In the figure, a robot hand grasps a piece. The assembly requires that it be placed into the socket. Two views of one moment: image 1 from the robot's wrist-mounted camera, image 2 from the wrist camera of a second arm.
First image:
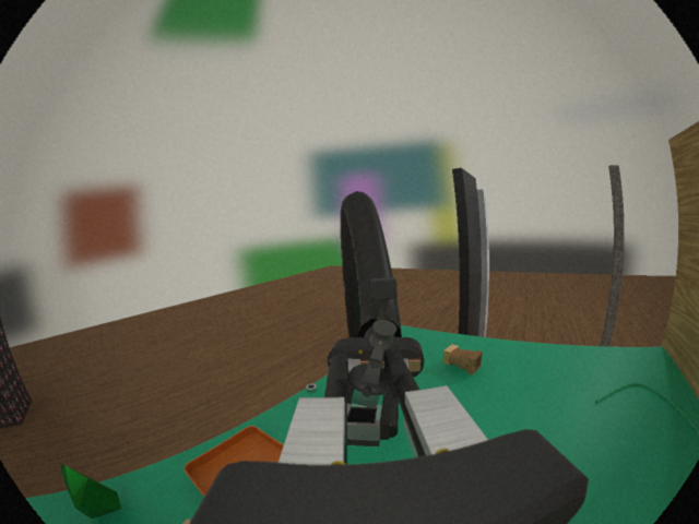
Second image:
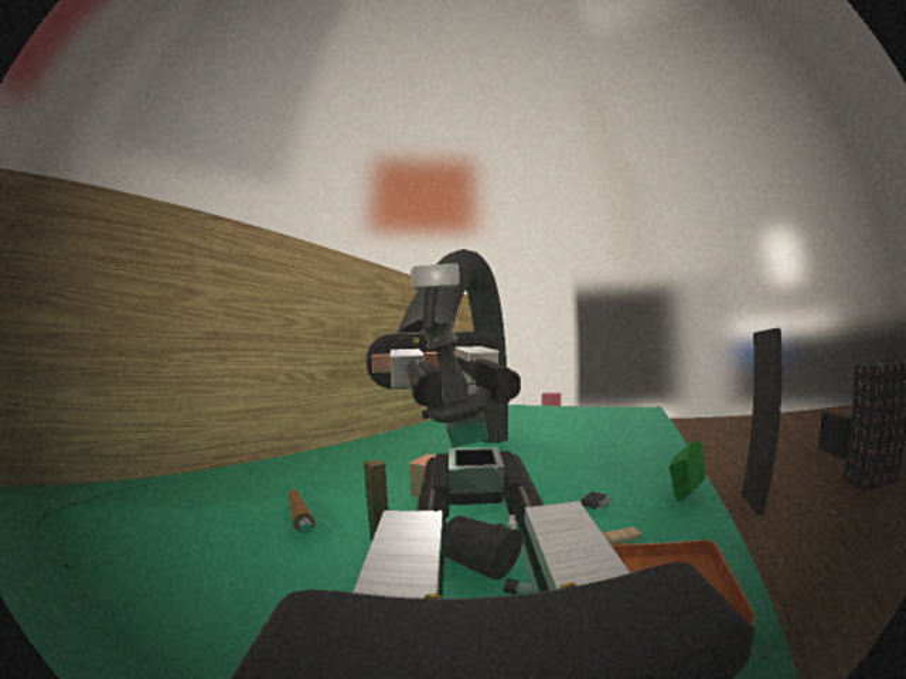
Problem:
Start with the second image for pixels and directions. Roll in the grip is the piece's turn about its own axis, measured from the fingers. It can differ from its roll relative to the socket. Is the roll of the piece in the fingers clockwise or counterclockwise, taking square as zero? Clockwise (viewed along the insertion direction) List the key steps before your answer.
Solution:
Across its tip, its midline runs from [454, 441] to [486, 433]
Square in the fingers, that would run from [454, 443] to [486, 432]
So it's rolled about 13° clockwise
=> clockwise

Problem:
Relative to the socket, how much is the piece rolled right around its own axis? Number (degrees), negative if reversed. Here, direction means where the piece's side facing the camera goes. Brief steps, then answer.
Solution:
Across its tip, its midline runs from [454, 441] to [486, 433]
Matched to the socket, that would run from [454, 442] to [486, 433]
So it's rolled about 2° left
=> -2

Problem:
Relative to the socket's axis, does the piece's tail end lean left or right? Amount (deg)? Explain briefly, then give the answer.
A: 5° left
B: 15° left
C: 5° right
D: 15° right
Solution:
Tip at [470, 437]
50 mm back along its center line: [445, 351]
If it were straight, that would be at [469, 348]
The difference has a component of 24.1 px left
At about 1.89 px/mm, that's 24.1 / 1.89 = 12.8 mm
Its tail end leans asin(12.8 / 50) = 15° that way, so its tip points right
=> B
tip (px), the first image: [365, 399]
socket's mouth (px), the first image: [362, 414]
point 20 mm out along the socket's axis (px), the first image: [361, 394]
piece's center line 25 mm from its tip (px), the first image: [372, 374]
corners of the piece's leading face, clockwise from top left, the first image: [356, 390], [378, 396], [375, 408], [351, 402]
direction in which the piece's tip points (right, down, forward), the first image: [-0.20, 0.98, 0.07]
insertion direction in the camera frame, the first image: [0.06, 1.00, 0.03]
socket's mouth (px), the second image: [474, 457]
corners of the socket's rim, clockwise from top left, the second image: [456, 450], [490, 449], [495, 463], [457, 465]
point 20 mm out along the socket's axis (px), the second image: [474, 424]
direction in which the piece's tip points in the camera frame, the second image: [0.28, 0.96, 0.05]
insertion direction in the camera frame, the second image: [0.02, 1.00, 0.05]
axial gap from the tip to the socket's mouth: 13.4 mm
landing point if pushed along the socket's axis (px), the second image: [470, 459]
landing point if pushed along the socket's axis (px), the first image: [365, 412]
